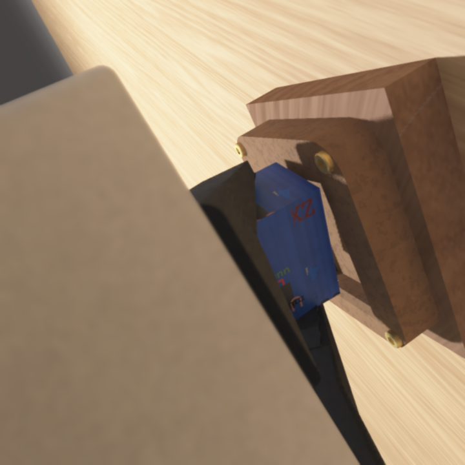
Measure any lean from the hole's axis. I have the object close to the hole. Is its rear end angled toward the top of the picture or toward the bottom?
Top
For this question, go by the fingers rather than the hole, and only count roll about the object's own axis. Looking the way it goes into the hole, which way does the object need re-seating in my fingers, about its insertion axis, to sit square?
Counterclockwise
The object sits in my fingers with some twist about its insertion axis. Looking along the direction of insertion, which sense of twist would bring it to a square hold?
Counterclockwise
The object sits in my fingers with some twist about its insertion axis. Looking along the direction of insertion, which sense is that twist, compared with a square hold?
Clockwise
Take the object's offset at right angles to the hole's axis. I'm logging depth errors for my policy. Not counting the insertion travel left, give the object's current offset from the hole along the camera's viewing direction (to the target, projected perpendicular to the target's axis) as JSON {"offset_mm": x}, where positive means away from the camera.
{"offset_mm": -8.8}
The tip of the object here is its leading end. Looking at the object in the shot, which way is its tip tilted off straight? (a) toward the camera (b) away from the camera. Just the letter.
b
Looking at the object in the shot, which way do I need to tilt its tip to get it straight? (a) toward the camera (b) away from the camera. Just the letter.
a
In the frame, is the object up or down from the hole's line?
It's up from the line in the frame.
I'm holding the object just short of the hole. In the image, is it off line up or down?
up
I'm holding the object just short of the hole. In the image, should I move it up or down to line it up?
down
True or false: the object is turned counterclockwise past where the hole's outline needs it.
False
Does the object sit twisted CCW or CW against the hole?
It sits twisted 13.8° CW.
